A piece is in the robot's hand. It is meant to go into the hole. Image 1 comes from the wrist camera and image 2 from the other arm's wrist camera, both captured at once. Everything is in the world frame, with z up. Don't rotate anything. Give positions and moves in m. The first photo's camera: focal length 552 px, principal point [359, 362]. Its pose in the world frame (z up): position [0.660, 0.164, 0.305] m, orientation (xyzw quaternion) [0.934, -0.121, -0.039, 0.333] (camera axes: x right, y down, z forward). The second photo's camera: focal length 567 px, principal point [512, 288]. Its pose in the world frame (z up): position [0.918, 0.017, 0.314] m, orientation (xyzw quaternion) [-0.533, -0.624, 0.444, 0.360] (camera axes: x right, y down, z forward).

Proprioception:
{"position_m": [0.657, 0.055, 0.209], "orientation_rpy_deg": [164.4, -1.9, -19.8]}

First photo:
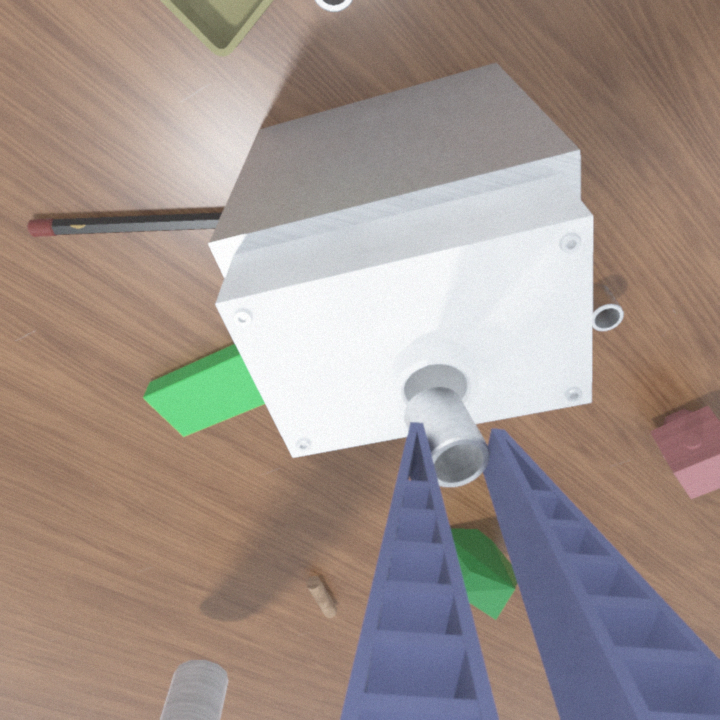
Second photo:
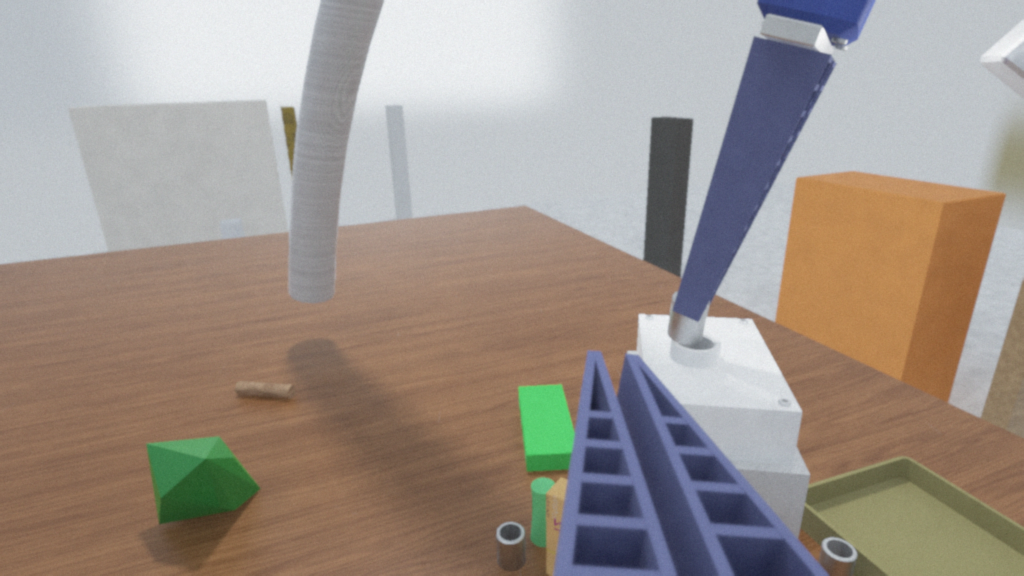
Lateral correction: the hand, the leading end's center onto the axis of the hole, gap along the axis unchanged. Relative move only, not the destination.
[0.002, 0.005, 0.000]
